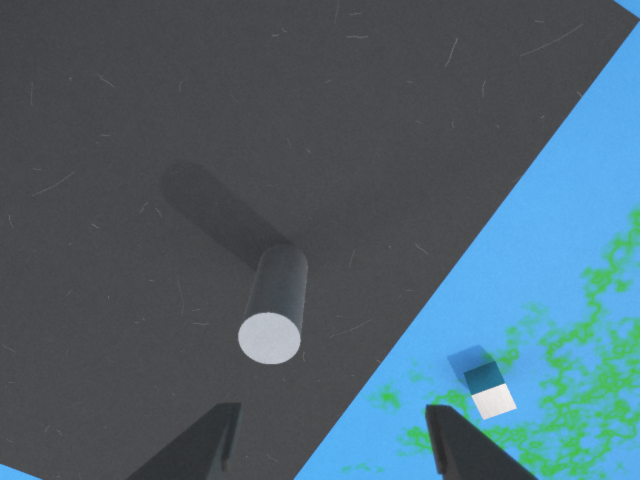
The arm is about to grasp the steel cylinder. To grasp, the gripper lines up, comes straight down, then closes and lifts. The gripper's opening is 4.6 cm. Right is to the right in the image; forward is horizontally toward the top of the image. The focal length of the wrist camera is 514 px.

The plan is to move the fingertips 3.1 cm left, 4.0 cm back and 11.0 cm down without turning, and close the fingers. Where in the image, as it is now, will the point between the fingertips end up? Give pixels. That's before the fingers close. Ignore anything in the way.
(269, 307)

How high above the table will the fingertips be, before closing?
5.1 cm

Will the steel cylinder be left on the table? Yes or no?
No
